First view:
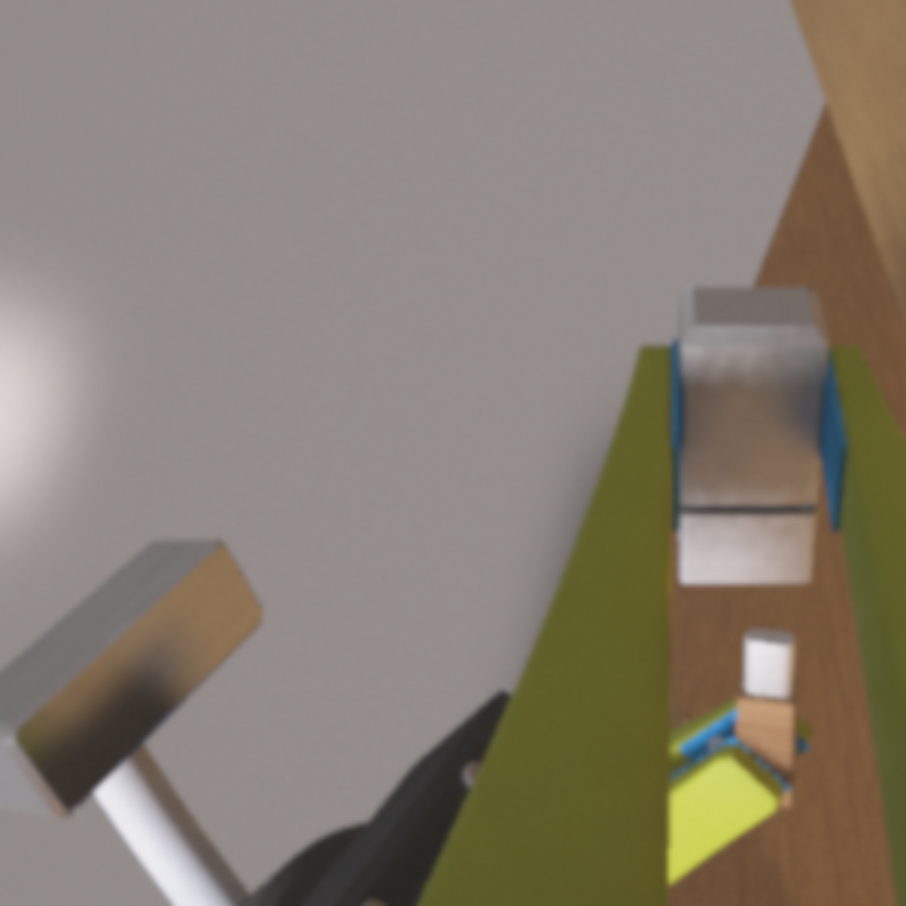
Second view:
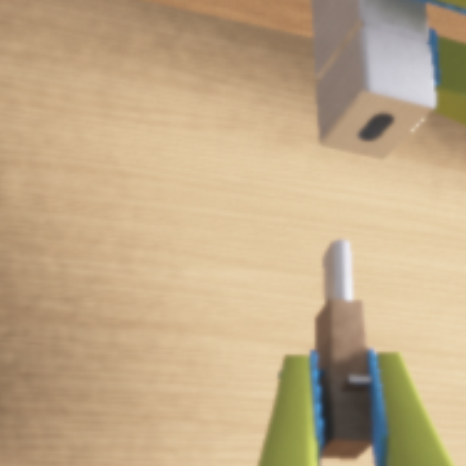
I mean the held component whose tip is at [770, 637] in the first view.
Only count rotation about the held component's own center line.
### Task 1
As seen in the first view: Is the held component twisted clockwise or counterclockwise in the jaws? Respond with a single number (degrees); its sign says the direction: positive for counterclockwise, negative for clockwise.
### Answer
14.2
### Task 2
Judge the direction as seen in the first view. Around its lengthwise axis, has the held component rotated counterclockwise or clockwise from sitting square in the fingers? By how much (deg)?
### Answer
counterclockwise, 14.2°
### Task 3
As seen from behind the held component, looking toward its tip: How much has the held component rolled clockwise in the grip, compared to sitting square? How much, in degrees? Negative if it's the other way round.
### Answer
14.2
